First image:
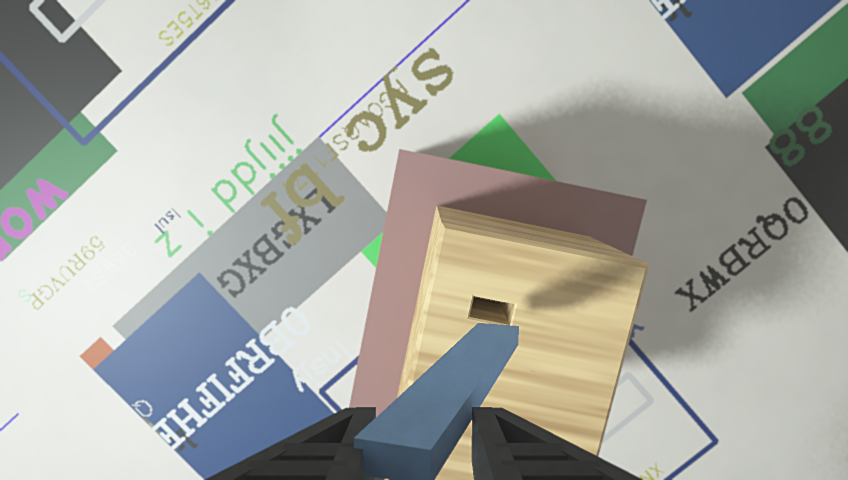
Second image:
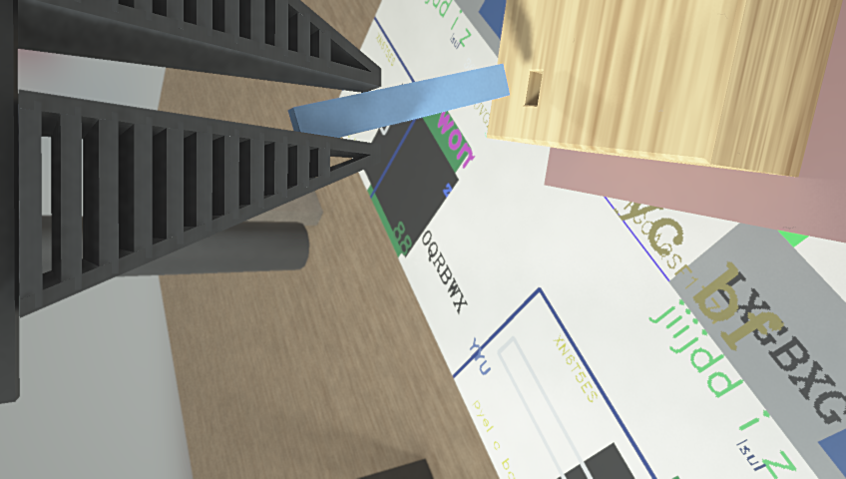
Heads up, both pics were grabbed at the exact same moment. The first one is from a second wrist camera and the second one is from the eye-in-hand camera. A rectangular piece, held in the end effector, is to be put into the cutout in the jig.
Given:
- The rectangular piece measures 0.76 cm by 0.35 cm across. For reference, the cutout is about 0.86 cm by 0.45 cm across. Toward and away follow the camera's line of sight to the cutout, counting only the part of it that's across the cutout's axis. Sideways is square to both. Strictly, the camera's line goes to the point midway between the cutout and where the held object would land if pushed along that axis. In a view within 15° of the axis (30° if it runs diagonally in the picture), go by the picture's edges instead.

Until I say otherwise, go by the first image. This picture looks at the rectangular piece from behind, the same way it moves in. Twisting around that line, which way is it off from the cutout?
Counterclockwise.

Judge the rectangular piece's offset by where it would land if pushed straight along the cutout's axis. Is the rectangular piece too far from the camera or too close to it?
Too far from the camera, by 0.8 mm.

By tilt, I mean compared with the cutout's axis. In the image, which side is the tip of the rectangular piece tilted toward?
Right

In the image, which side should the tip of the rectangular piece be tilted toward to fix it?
Left

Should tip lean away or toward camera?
toward

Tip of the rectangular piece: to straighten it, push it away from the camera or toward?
Toward

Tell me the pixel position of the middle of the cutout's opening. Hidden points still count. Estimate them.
[492, 311]

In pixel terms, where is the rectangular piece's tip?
[498, 333]

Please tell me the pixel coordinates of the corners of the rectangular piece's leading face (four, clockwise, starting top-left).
[478, 322], [518, 325], [518, 344], [477, 341]

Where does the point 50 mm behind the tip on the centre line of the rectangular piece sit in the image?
[406, 443]

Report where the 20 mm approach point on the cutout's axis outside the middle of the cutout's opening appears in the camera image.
[506, 342]

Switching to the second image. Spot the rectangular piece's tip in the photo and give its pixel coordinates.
[501, 80]

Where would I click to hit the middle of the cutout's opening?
[532, 87]

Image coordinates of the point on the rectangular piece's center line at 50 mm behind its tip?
[315, 123]

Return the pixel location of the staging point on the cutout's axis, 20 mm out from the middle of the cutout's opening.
[474, 74]

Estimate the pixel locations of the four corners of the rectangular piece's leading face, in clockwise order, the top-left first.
[493, 66], [503, 63], [510, 95], [500, 97]

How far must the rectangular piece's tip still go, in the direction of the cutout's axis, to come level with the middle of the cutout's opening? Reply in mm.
11.9 mm

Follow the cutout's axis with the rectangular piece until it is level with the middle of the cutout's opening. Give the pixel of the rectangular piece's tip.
[535, 88]

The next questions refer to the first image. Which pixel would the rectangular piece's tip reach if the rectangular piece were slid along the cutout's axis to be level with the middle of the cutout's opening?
[490, 315]
